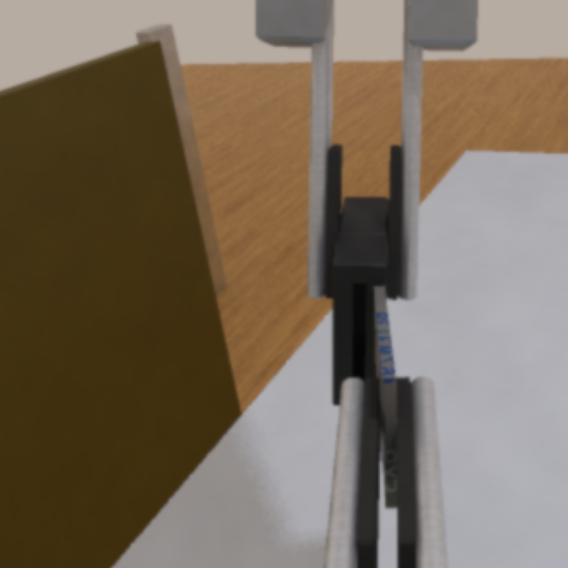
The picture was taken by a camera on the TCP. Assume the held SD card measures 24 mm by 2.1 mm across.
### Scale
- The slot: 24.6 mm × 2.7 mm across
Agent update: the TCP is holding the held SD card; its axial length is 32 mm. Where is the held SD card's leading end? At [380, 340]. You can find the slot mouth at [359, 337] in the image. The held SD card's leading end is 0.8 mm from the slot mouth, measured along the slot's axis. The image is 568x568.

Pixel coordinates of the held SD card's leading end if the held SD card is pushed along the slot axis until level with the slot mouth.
[380, 338]
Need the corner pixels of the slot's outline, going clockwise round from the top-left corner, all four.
[353, 283], [366, 283], [365, 390], [352, 390]
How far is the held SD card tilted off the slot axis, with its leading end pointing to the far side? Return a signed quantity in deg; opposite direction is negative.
+3
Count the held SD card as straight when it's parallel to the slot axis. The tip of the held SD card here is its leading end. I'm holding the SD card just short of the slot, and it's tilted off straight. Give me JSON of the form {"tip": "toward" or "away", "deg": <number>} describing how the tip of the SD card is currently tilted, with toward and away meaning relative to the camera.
{"tip": "away", "deg": 3}
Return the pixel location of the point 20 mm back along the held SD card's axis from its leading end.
[386, 400]
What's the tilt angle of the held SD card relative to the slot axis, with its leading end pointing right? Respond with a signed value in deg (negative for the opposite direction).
-4
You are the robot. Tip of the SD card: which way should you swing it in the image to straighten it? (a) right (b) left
a
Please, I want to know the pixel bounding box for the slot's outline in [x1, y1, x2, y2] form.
[352, 283, 366, 390]
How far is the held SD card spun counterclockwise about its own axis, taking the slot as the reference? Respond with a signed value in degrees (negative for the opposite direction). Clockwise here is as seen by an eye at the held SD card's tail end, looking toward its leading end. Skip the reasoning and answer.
+2
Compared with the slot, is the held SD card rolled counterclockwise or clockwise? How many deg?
2 degrees counterclockwise
